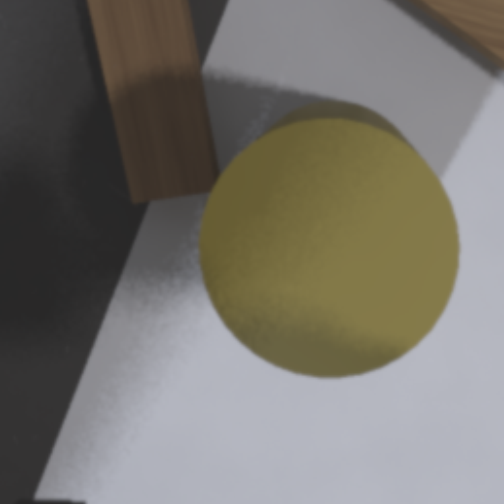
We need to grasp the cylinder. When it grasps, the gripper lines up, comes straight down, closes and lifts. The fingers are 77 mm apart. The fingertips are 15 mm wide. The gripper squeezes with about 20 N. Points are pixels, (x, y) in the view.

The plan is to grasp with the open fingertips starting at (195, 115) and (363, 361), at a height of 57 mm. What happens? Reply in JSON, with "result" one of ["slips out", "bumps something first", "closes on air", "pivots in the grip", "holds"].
{"result": "holds"}
